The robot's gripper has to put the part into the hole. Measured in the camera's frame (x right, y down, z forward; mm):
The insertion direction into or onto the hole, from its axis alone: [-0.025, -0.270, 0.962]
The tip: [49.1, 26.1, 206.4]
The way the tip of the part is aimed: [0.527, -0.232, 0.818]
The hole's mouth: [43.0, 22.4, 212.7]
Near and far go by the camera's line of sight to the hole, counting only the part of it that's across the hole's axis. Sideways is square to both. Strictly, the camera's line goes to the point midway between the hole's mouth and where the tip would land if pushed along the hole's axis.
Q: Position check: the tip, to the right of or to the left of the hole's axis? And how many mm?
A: right, 4.0 mm
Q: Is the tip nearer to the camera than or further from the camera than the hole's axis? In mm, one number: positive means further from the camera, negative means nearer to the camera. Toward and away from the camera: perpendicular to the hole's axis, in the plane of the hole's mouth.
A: 4.8
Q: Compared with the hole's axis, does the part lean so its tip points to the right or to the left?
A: right
